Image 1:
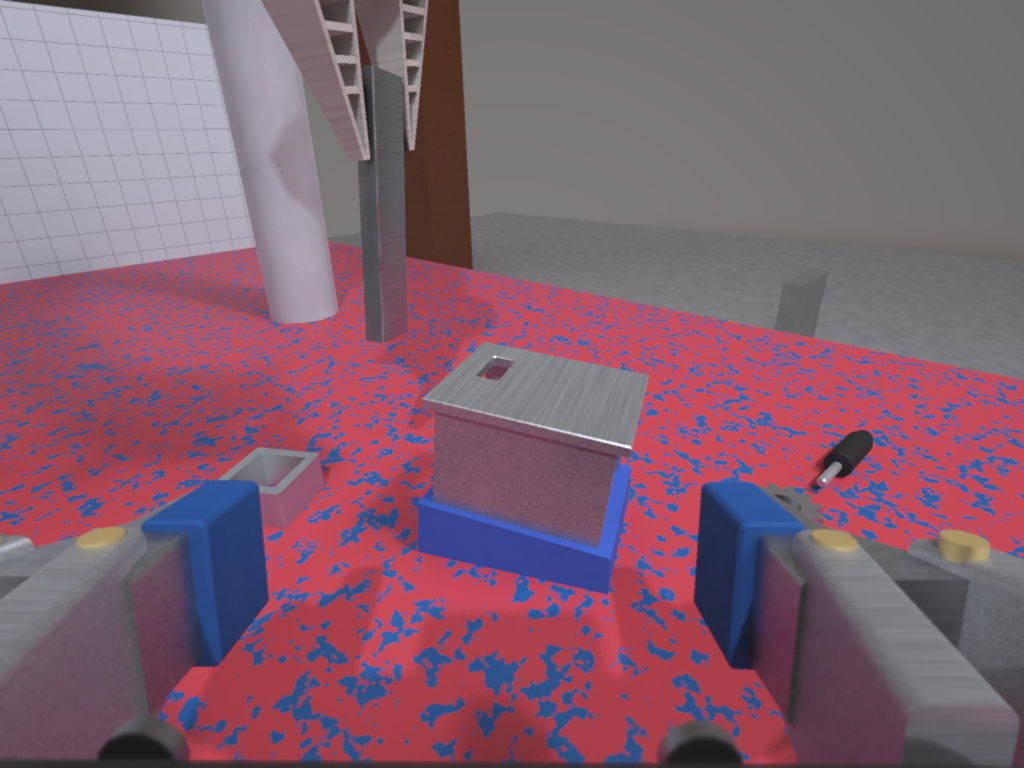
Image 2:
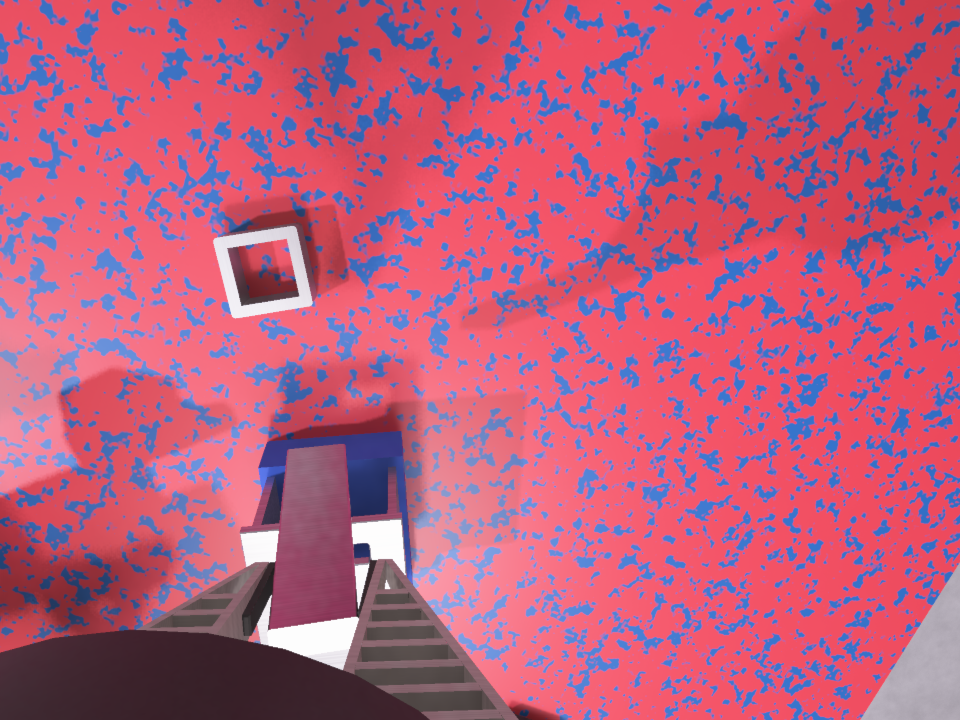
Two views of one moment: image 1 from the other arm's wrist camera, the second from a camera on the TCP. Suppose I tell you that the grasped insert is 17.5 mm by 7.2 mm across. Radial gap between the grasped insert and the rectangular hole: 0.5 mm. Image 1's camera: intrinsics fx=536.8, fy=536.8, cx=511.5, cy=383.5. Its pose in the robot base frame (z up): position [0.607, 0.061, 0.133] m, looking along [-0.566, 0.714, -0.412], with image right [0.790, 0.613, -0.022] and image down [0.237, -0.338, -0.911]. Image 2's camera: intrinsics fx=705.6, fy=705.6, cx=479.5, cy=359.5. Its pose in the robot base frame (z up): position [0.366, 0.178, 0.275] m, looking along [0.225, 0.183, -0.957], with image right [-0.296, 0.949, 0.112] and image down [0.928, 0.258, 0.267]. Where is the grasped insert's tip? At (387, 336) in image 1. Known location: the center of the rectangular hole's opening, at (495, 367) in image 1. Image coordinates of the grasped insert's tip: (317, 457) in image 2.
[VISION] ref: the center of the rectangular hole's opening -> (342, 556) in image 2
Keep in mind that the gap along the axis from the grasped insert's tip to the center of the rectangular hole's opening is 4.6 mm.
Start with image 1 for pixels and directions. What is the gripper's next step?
Tilt the grasped insert's back end 7° closer to the camera, pivoting on its tip. Move the grasped insert 38.6 mm right and 14.1 mm closer to the camera. Then push it straight in.
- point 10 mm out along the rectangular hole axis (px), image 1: (497, 341)
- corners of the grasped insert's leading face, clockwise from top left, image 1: (365, 340), (391, 329), (408, 332), (383, 343)
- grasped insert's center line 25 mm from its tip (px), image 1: (385, 266)
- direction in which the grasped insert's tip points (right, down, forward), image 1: [-0.05, 0.94, 0.34]
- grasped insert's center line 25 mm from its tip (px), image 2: (316, 495)
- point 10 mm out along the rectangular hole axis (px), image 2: (340, 575)
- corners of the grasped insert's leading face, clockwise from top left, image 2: (286, 449), (345, 443), (347, 464), (289, 471)
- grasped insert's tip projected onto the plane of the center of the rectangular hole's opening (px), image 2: (318, 449)
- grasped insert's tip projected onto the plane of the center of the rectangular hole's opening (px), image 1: (387, 348)
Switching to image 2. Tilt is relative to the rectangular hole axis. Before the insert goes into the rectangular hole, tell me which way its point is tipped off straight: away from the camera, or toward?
Away
